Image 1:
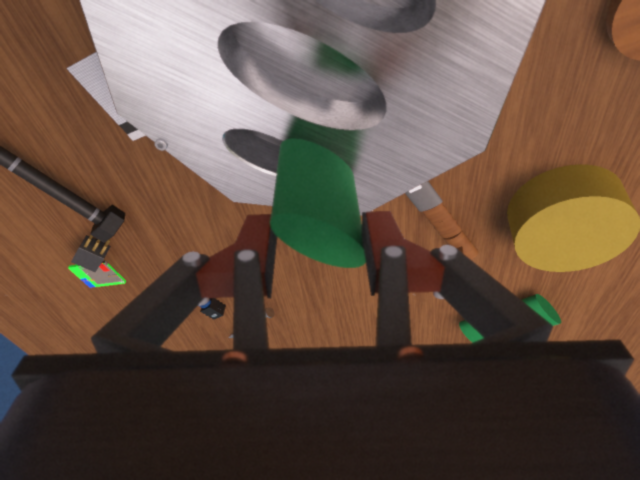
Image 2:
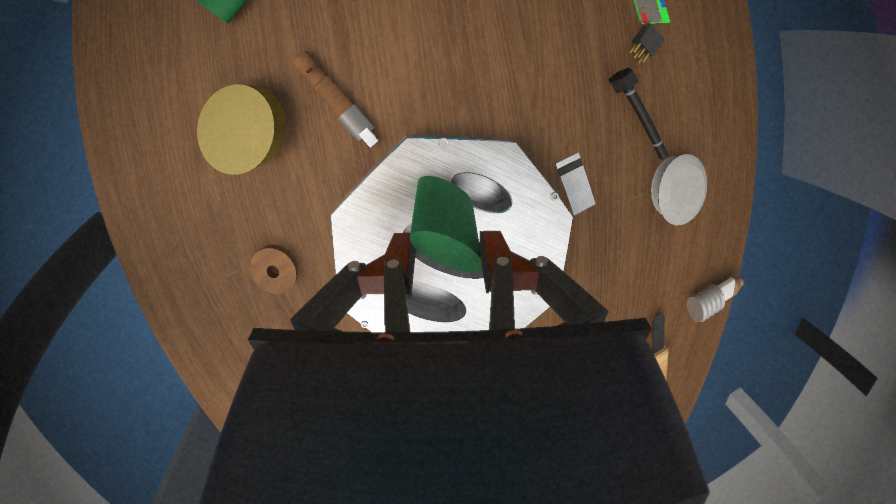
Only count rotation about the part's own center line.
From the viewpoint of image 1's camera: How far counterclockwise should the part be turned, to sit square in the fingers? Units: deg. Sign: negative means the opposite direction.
32
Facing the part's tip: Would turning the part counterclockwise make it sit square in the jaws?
No
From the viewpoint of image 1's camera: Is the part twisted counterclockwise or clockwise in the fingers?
Clockwise
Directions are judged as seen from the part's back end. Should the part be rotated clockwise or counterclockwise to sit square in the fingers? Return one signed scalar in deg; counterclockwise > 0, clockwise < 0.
32
